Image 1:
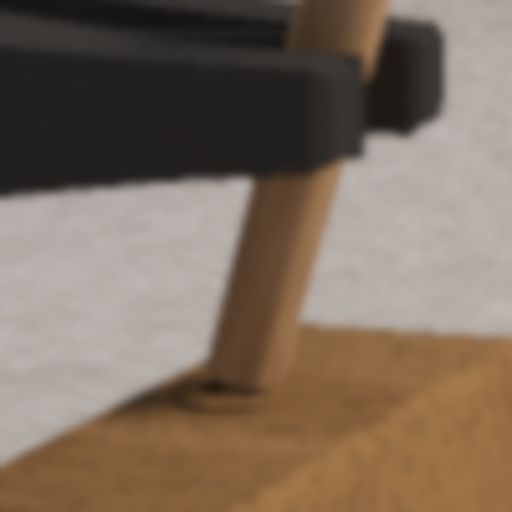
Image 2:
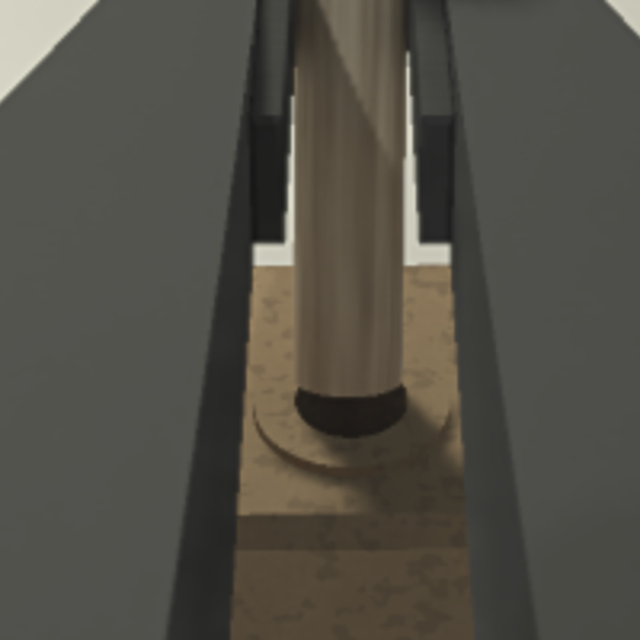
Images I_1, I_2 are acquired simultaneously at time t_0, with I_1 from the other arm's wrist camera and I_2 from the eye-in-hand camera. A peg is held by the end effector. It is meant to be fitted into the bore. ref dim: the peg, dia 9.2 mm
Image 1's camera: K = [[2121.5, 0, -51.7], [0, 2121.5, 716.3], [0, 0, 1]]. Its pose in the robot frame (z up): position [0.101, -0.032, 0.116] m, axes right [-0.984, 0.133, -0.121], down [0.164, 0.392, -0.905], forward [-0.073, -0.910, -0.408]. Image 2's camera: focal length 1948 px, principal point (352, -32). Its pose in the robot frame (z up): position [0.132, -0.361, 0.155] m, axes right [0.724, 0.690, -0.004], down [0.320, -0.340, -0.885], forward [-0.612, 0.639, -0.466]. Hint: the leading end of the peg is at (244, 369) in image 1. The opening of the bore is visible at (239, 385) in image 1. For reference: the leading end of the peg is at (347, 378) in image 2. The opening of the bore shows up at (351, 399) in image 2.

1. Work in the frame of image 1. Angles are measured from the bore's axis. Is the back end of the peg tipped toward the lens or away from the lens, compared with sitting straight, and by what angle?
Toward the lens, 12°
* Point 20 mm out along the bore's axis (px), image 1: (228, 213)
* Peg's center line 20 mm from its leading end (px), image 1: (287, 210)
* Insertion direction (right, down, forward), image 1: [0.12, 0.91, 0.41]
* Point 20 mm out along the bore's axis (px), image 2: (350, 202)
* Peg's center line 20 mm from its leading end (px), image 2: (350, 145)
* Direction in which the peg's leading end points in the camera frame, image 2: [-0.01, 0.99, 0.12]
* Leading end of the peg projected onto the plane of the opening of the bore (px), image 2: (347, 394)
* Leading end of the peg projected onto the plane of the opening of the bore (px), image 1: (245, 384)
